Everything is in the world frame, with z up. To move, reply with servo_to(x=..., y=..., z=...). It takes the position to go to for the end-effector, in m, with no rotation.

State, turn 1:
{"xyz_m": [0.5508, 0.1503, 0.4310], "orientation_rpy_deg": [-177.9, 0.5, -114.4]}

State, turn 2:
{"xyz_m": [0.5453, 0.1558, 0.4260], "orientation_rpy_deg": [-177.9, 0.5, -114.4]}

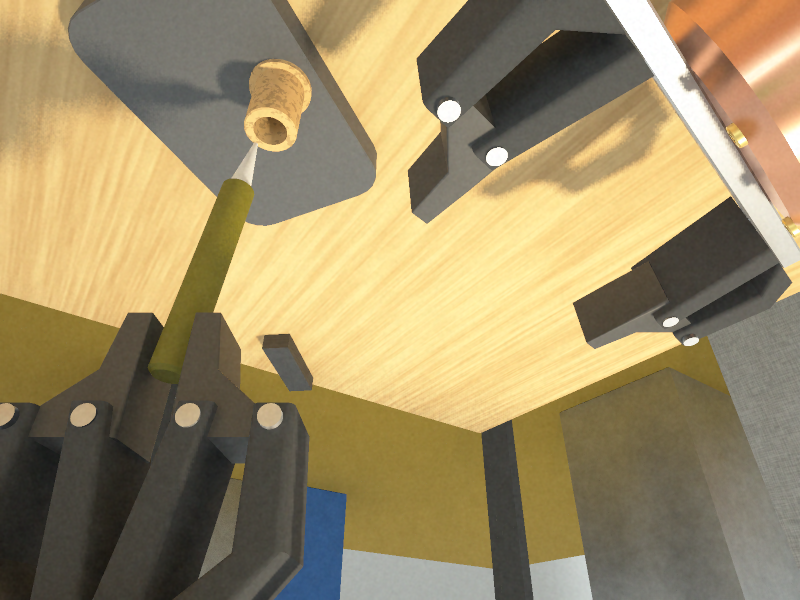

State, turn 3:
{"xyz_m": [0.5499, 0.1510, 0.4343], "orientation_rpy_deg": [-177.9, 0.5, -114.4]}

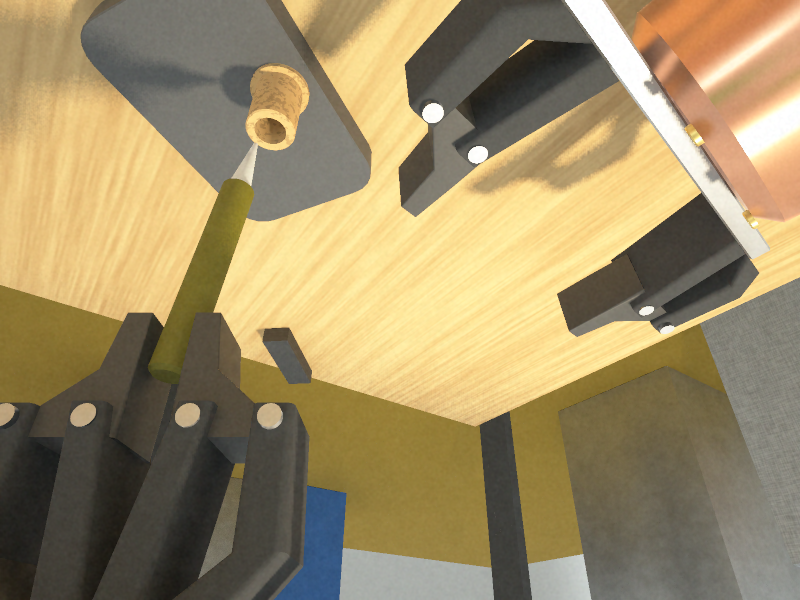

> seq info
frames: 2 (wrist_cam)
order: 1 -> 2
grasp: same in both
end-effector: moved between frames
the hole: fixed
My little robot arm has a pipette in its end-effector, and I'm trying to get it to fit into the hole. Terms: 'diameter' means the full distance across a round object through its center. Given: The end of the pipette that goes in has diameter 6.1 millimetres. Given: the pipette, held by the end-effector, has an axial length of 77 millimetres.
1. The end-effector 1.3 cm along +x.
servo_to(x=0.5629, y=0.1510, z=0.4343)
